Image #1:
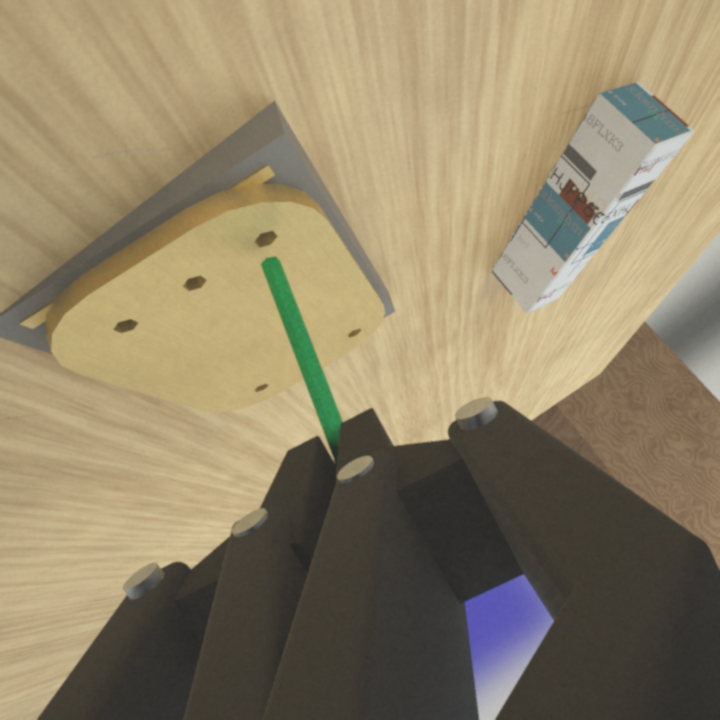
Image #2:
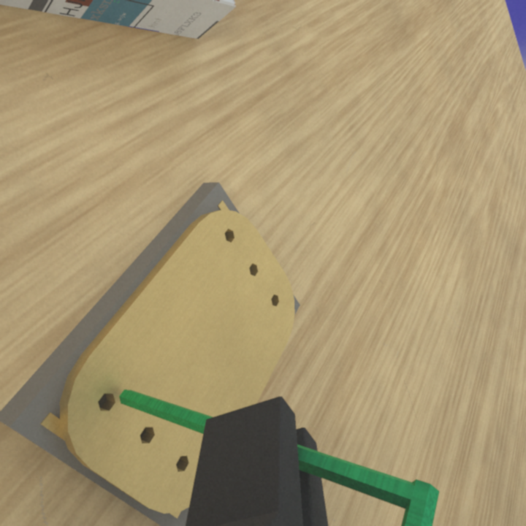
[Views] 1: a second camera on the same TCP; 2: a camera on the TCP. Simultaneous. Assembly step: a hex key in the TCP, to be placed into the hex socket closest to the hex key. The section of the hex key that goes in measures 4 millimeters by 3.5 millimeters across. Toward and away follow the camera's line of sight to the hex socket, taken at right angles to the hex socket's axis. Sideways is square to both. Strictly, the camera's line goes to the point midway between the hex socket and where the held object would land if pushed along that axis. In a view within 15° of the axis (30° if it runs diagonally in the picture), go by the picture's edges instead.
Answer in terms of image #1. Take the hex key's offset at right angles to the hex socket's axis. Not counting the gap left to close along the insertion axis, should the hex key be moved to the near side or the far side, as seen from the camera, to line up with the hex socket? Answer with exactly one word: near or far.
near

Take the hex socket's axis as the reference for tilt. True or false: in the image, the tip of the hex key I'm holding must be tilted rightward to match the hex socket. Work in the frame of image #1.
False

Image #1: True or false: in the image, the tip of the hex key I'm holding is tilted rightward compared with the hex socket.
True

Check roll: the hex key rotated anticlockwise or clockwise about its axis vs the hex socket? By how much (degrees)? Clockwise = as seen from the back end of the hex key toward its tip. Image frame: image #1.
1° clockwise

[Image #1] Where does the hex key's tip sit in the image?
(270,261)

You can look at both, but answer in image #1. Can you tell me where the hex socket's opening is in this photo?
(265,239)

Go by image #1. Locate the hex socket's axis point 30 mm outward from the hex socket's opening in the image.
(333,372)

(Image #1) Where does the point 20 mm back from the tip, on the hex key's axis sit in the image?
(304,351)

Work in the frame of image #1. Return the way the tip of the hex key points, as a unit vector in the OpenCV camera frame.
[-0.36, -0.87, 0.32]

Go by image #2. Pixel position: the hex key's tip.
(125,396)

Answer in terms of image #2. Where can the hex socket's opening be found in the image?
(106,402)

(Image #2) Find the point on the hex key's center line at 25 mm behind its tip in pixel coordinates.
(193,420)

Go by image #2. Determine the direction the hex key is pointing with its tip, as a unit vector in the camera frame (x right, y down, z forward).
[-0.79, -0.01, 0.61]

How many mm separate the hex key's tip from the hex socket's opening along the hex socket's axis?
2.5 mm

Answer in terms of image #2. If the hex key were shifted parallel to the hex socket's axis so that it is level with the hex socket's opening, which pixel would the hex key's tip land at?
(119,394)

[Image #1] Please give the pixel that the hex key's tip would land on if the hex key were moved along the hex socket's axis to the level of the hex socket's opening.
(264,251)

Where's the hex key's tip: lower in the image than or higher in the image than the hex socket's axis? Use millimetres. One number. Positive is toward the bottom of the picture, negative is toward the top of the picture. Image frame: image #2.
-2.5

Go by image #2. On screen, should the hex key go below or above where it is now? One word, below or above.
below
